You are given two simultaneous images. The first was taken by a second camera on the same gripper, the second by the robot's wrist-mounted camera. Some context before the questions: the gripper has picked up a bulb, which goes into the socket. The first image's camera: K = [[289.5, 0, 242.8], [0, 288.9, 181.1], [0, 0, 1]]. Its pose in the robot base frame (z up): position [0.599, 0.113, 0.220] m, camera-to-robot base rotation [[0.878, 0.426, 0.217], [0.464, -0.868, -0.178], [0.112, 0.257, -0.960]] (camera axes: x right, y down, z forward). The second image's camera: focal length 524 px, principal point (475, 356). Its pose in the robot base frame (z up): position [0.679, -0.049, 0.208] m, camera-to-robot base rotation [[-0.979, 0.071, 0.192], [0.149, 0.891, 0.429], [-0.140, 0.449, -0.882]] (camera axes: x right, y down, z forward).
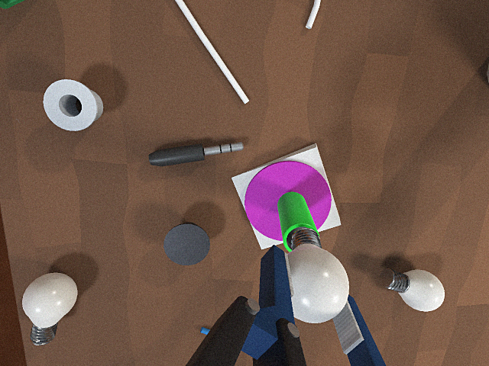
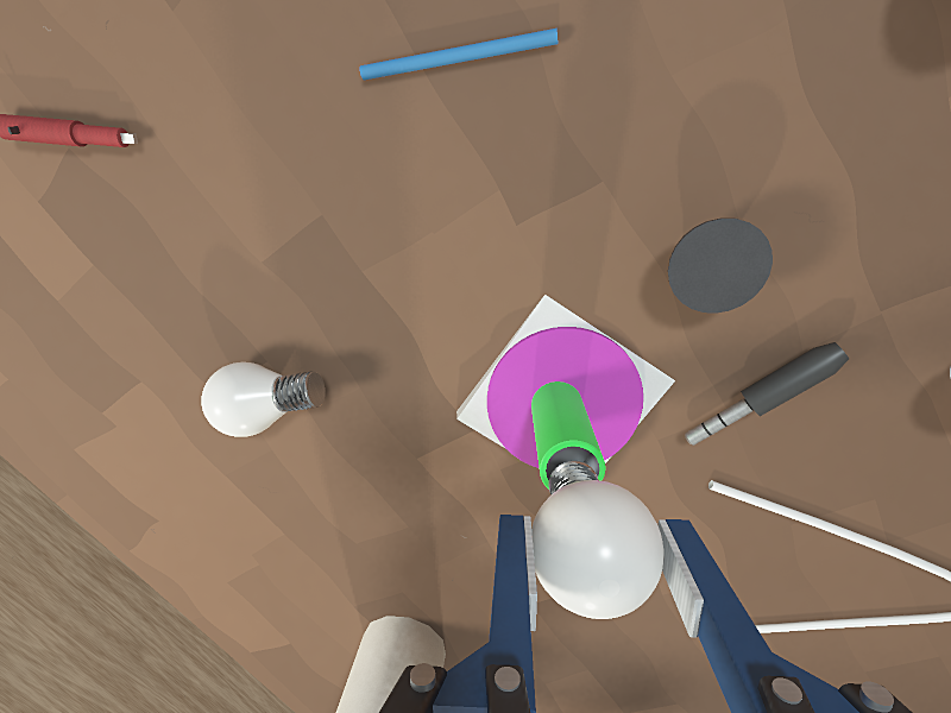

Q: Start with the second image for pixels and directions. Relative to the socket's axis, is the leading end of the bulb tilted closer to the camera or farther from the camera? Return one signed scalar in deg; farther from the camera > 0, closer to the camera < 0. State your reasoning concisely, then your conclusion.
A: If it were straight, the bulb would be seen about 33° from end-on
It's seen about 27° from end-on
Its rear end leans 33 - 27 = 6° closer to the camera, so its leading end points farther from the camera
=> +6

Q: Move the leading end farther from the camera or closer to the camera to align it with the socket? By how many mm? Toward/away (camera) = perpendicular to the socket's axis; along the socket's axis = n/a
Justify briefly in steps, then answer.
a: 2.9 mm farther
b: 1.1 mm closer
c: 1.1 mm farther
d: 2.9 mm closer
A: The second image: leading end at (573, 482), socket at (572, 470)
The first image: leading end at (305, 239), socket at (301, 240)
Let g be the gap along the axis, d the offset away from the second image's camera, and s the offset to the right in the second image
s ≈ -0.8 mm
In the second image it looks 4.0 mm out along the axis: 0.52 g + 0.85 d = 4.0
In the first image it looks -0.1 mm out along the axis: 0.51 g - 0.68 d - 0.53 s = -0.1
Solving: g = 2.9 mm, d = 2.9 mm
=> d

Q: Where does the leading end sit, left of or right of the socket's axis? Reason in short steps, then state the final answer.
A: Leading end at (573, 482), socket at (572, 470)
Gap along the axis ≈ 2.9 mm
Pushed straight in, it lands at (571, 478)
Its miss has a component of 2.5 px left
Scale that way ≈ 2.95 px/mm
Offset = 2.5 / 2.95 = 0.8 mm
=> left

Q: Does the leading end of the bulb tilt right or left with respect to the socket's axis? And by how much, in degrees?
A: left, 3°

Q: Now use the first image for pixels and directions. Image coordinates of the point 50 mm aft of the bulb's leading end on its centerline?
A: (313, 302)

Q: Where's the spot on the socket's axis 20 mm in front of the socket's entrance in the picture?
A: (306, 258)

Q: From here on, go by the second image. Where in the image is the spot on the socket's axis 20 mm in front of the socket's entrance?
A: (581, 504)

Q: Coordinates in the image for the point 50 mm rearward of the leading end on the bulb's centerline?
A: (604, 575)

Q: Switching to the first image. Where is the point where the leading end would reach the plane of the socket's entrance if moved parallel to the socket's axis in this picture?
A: (304, 236)

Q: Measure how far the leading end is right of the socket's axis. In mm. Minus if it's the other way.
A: +2.5
